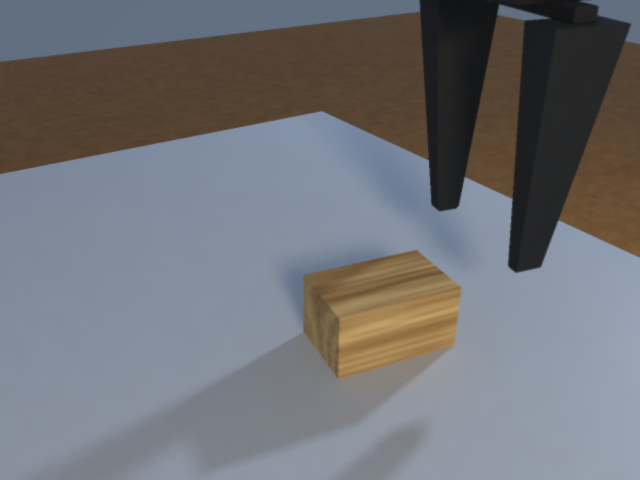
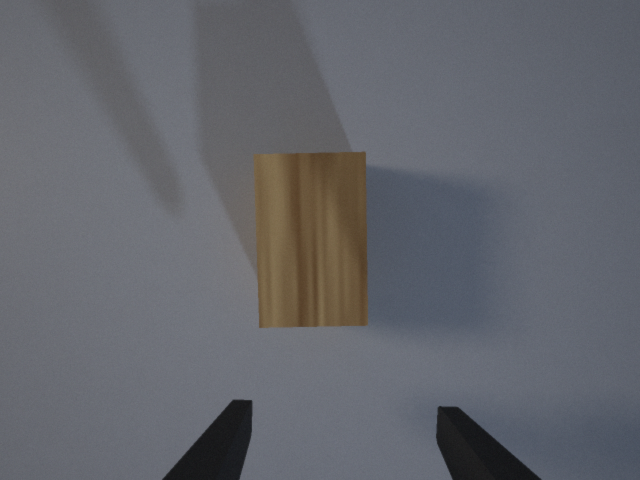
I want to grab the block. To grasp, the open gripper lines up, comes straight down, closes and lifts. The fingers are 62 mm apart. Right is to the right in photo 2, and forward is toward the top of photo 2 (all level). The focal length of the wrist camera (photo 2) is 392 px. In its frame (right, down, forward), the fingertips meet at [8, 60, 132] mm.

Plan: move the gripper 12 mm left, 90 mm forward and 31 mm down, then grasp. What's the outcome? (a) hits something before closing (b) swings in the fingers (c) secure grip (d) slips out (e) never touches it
c
